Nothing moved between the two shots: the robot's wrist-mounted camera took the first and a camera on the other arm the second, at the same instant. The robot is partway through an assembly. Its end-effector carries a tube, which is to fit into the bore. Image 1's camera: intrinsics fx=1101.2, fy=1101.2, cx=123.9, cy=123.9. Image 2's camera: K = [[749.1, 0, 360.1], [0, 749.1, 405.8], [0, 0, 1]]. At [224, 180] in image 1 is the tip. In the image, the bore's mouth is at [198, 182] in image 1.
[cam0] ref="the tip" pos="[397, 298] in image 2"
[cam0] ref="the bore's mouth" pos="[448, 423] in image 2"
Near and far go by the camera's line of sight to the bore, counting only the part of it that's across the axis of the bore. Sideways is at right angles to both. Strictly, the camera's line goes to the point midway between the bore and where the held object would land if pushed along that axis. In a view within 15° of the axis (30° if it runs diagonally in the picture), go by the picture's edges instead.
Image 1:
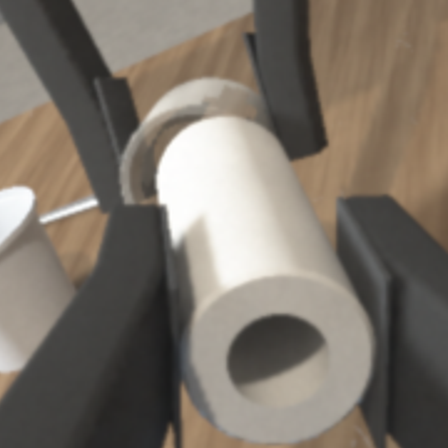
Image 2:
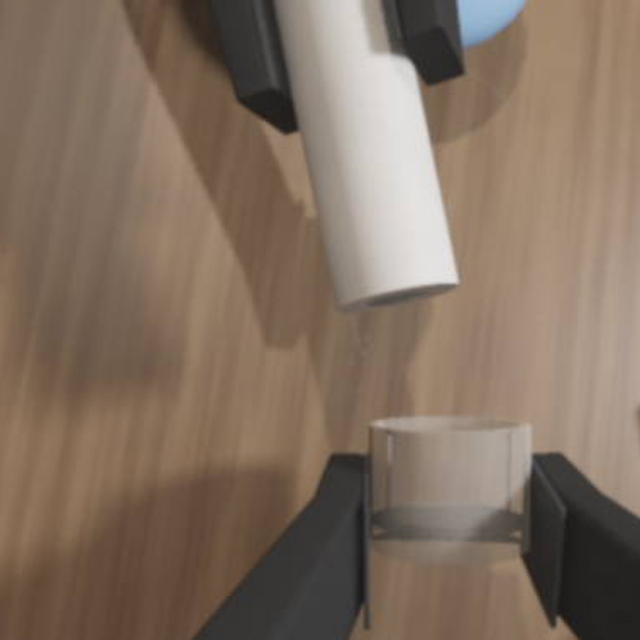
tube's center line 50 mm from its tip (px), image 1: [259, 298]
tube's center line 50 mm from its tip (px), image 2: [344, 44]
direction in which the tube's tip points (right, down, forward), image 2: [0.20, 0.98, 0.00]
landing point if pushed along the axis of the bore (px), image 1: [238, 142]
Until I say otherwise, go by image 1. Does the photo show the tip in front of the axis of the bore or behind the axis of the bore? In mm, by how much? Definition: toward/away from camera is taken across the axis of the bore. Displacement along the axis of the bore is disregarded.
in front, 11.1 mm
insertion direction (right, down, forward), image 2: [0.00, 1.00, 0.08]
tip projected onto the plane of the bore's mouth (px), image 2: [397, 426]
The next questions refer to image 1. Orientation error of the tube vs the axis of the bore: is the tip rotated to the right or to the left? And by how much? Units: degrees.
left, 12 degrees
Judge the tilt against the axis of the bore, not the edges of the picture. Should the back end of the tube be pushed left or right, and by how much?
Left, 12°
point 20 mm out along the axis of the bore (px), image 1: [183, 215]
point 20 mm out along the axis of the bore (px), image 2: [449, 323]
